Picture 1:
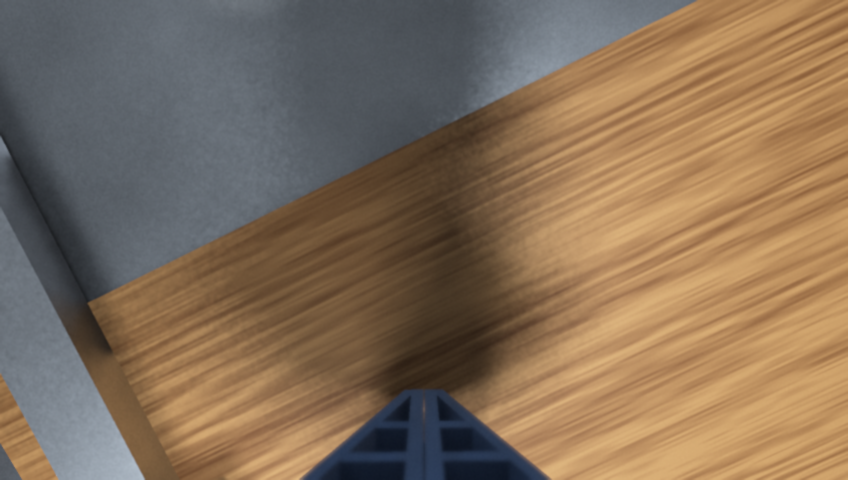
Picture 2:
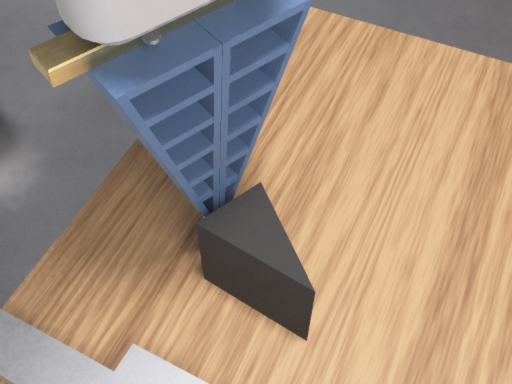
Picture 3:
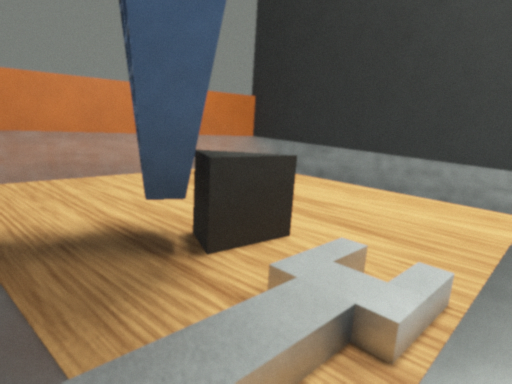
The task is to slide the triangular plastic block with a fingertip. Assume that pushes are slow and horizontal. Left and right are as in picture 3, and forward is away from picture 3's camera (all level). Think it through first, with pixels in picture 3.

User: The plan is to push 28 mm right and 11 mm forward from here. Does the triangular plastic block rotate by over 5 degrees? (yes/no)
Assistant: Center of mass: (233, 198)
Path: (164, 197) to (226, 195)
The line of the push goes through the center of mass.
That leaves almost no lever to turn it.
Answer: no
